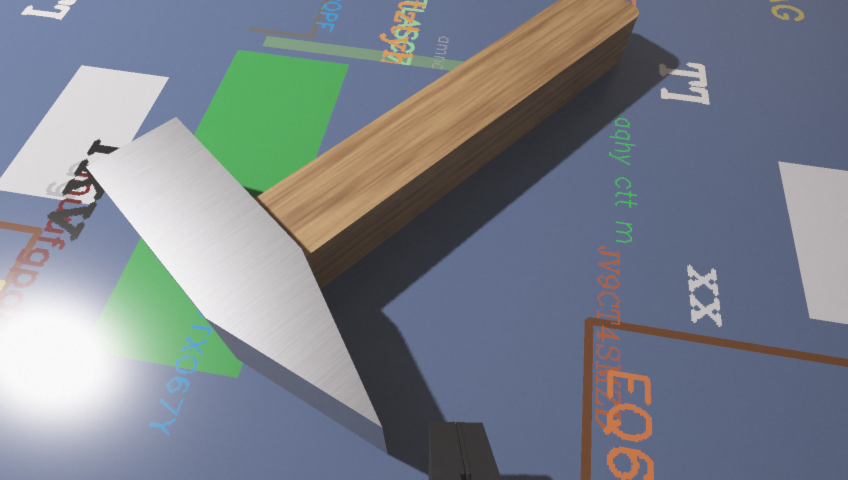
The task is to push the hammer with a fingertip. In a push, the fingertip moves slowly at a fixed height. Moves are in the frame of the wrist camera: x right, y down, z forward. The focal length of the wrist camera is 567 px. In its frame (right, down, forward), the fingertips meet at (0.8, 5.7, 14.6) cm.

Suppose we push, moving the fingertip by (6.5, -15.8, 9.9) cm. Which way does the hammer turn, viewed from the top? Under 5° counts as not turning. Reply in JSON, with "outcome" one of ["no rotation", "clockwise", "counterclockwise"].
{"outcome": "counterclockwise"}

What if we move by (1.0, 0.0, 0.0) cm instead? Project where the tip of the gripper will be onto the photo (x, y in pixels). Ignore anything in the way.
(495, 462)

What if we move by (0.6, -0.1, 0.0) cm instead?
(480, 458)

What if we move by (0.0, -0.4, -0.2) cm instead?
(455, 451)
